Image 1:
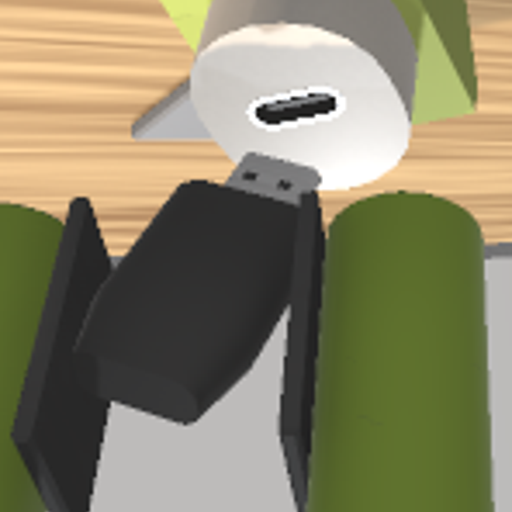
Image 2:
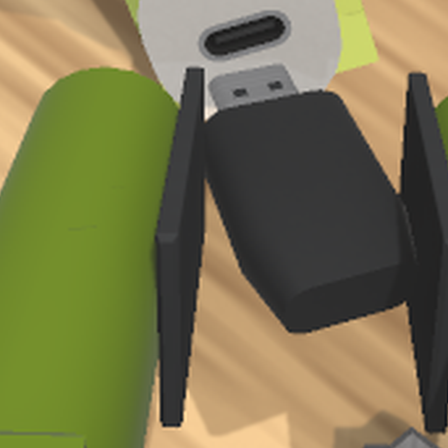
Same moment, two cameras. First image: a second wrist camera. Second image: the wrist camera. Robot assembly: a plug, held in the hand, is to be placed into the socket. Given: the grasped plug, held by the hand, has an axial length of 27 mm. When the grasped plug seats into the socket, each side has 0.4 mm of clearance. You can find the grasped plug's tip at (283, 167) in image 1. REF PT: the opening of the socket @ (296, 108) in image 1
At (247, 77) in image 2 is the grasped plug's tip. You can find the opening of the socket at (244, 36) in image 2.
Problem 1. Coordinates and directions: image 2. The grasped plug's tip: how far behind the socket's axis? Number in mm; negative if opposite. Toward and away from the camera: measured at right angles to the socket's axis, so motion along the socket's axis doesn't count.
0.1
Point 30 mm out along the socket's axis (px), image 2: (253, 232)
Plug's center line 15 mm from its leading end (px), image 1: (208, 278)
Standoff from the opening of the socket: 7.9 mm
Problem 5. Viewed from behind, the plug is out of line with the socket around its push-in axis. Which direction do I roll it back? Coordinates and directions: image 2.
Counterclockwise
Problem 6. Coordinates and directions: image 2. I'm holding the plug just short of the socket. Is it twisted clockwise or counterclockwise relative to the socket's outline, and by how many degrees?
Clockwise, 18 degrees.
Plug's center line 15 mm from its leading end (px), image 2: (298, 185)
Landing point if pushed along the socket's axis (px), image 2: (245, 36)
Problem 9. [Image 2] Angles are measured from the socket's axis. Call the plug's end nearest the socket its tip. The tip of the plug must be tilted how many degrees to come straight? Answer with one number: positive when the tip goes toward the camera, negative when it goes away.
-8°
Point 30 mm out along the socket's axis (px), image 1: (243, 373)
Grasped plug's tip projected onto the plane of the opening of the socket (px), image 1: (295, 107)
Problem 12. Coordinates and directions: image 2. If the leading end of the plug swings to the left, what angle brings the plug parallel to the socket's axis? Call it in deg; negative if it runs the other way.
-16
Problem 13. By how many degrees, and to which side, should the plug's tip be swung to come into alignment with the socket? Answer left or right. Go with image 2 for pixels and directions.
16 degrees, right
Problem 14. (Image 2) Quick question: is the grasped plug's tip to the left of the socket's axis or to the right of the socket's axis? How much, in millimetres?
0.0 mm
